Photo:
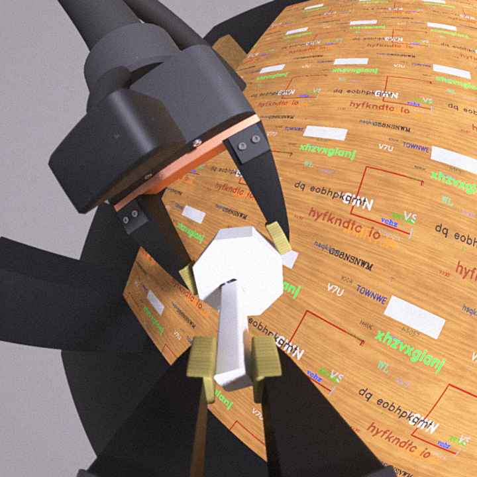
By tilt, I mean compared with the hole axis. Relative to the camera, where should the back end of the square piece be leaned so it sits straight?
Away from the camera

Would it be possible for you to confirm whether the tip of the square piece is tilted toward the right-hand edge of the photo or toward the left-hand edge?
It is tilted toward the left-hand edge.

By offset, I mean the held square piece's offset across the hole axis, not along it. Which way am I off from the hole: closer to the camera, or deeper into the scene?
Closer to the camera.

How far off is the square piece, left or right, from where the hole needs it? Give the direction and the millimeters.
1.0 mm right

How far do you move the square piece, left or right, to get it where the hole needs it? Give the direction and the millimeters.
1.0 mm left

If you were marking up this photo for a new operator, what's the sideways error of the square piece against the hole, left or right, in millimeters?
Right, 1.0 mm

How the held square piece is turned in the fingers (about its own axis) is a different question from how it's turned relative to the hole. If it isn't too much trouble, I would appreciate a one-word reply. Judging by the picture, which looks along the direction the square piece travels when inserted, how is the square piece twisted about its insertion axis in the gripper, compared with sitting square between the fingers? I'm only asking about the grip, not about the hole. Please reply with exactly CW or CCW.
CCW
